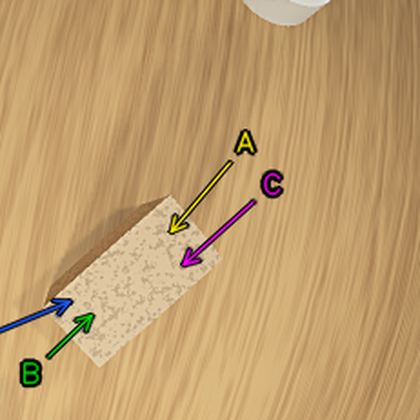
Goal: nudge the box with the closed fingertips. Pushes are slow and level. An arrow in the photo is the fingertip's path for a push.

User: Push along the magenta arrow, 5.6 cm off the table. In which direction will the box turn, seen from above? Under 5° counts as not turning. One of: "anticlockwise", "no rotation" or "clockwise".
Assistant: clockwise
